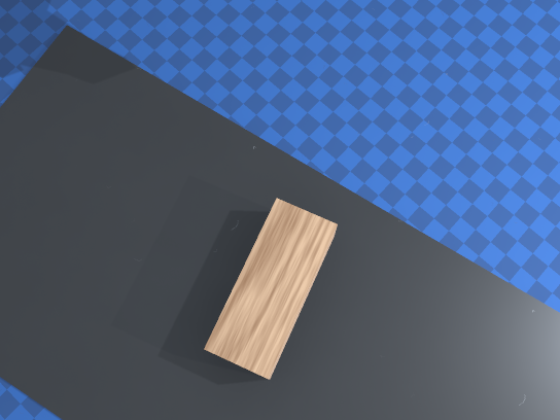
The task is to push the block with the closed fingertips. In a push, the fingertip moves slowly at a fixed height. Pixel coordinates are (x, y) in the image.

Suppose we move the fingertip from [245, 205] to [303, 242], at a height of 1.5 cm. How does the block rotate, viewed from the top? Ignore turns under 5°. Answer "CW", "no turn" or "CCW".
CW
